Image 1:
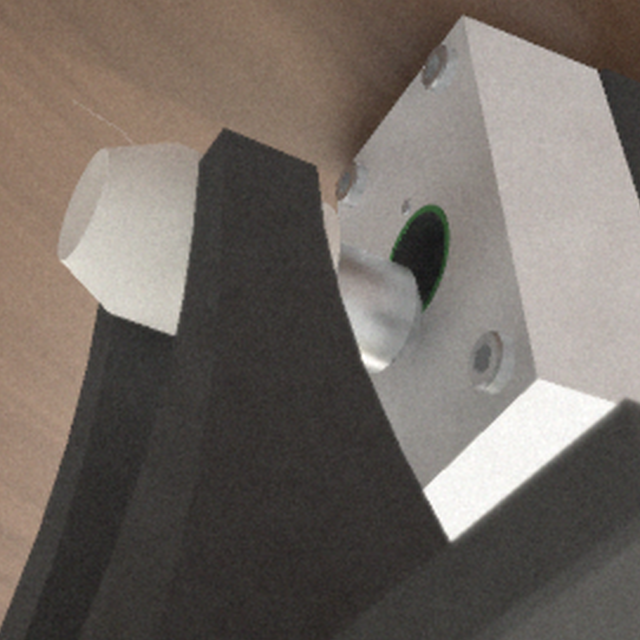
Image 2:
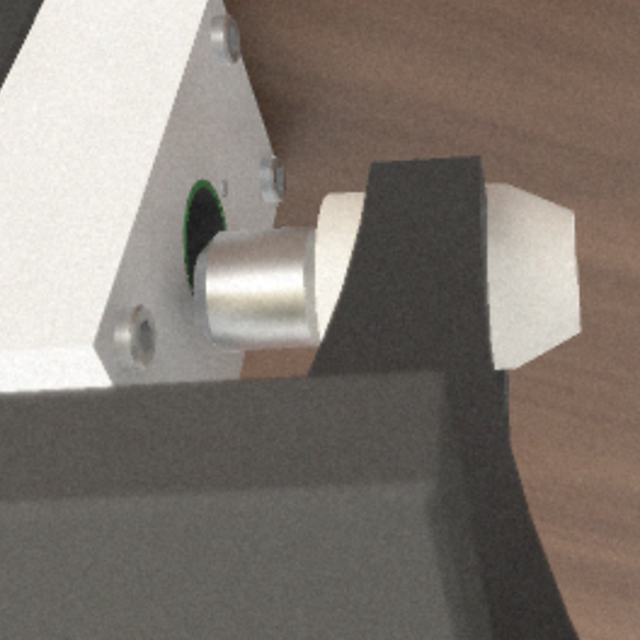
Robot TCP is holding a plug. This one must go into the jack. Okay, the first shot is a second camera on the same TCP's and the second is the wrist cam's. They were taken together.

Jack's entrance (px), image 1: (415, 264)
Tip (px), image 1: (399, 324)
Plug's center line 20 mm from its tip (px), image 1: (248, 266)
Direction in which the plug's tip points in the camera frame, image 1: [0.87, 0.38, 0.31]
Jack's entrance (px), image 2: (206, 246)
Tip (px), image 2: (205, 292)
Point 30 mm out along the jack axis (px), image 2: (467, 225)
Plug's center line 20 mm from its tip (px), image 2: (389, 281)
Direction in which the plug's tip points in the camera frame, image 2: [-1.00, 0.06, 0.06]
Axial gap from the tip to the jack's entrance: 2 mm
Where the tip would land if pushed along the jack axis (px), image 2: (186, 293)
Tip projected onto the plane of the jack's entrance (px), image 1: (415, 329)
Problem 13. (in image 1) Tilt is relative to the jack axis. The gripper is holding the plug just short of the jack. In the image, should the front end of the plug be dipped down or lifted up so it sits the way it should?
up
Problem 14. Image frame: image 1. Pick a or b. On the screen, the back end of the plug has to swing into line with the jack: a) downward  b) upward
a
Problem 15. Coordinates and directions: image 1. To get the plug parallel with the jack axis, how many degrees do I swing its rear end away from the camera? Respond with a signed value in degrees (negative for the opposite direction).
1
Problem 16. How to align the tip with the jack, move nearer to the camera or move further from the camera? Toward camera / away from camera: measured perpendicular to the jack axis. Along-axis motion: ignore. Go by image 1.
Further
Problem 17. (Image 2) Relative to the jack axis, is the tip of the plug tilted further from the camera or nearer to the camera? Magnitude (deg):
3 degrees nearer
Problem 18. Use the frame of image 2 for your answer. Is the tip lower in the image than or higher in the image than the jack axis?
Lower
